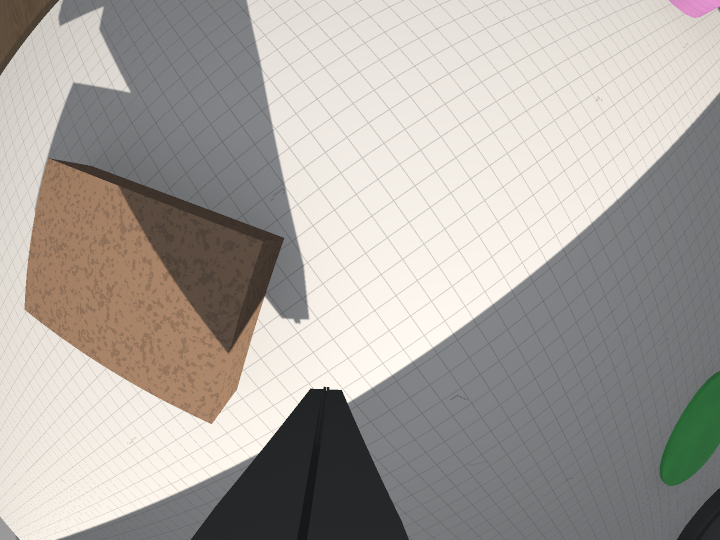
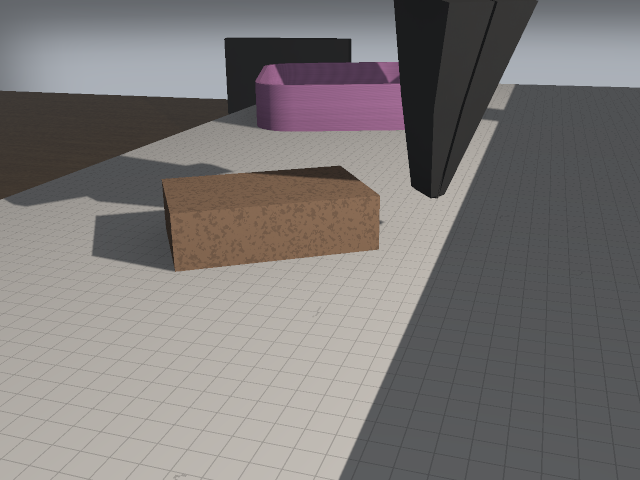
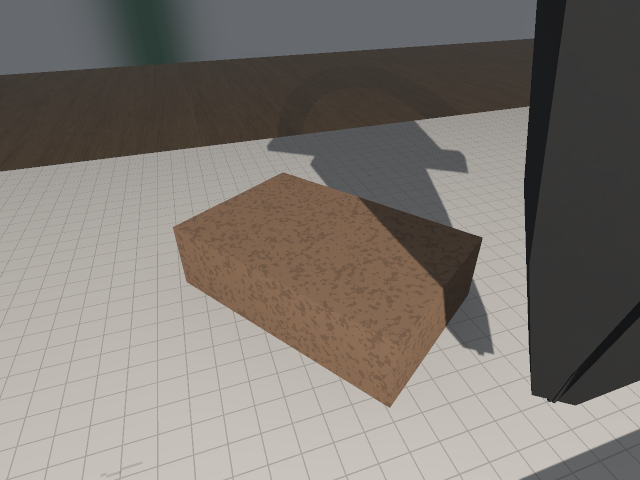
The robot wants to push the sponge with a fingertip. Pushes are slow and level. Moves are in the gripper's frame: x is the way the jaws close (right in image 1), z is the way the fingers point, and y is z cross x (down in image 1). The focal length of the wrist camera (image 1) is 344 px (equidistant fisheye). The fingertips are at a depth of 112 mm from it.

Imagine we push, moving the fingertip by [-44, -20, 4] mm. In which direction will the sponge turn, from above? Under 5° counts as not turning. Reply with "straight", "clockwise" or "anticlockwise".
straight

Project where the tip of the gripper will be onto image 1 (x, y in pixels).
[200, 342]

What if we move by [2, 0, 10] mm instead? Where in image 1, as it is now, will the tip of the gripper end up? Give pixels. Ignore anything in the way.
[335, 386]

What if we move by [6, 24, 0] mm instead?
[345, 451]

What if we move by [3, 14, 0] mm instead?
[335, 432]

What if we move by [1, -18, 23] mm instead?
[332, 327]

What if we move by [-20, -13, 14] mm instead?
[274, 348]
